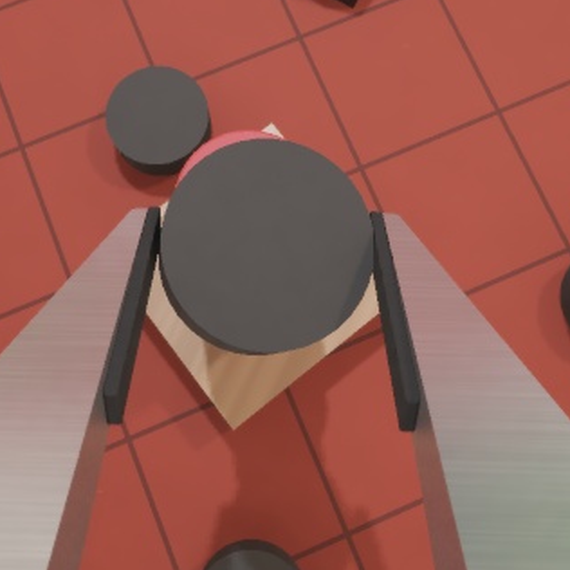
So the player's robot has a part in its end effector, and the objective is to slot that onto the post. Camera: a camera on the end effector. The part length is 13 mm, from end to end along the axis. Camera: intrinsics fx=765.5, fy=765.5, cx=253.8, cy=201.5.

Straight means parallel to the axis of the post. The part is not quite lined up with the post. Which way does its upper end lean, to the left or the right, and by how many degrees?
To the right, 9°

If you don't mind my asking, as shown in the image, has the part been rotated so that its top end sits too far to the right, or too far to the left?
Its top end sits 9° too far to the right.

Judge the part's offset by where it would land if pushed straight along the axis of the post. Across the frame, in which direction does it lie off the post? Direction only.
right

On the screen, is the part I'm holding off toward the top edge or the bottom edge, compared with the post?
bottom

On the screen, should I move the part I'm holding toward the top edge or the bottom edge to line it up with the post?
top
